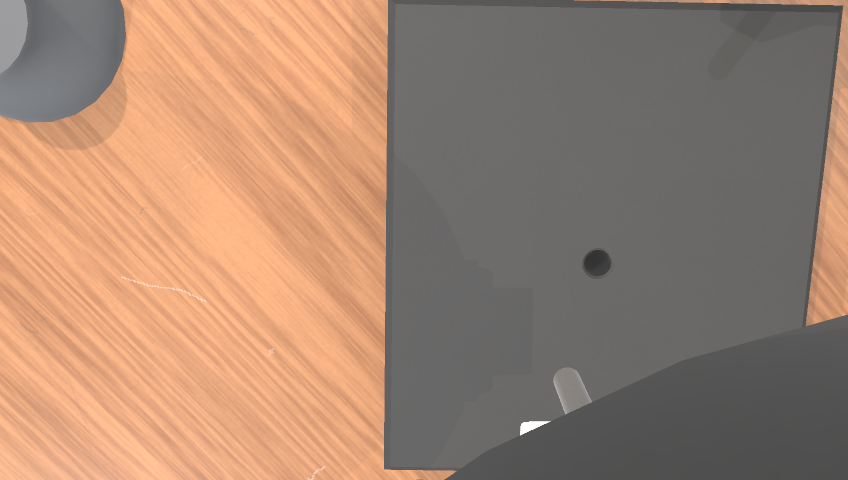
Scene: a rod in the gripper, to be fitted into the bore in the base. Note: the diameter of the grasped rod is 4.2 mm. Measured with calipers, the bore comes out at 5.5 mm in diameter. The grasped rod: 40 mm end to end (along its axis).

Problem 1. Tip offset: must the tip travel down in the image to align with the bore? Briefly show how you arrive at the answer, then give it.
Tip at (566, 379), bore at (598, 263)
Gap along the axis ≈ 36.5 mm
Pushed straight in, it lands at (534, 313)
Its miss has a component of 49.6 px down in the image
Scale that way ≈ 4.82 px/mm
Offset = 49.6 / 4.82 = 10.3 mm
Final answer: No
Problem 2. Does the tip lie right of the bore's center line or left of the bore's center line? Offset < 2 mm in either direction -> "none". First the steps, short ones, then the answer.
Tip at (566, 379), bore at (598, 263)
Gap along the axis ≈ 36.5 mm
Pushed straight in, it lands at (534, 313)
Its miss has a component of 61.5 px left
Scale that way ≈ 4.97 px/mm
Offset = 61.5 / 4.97 = 12.4 mm
Final answer: Left
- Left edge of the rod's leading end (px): (553, 379)
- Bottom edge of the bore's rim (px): (597, 276)
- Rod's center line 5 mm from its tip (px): (572, 393)
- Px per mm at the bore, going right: 5.0
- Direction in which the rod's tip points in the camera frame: [0.00, -0.24, 0.97]
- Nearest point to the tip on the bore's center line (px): (648, 317)
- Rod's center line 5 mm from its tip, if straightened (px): (572, 392)
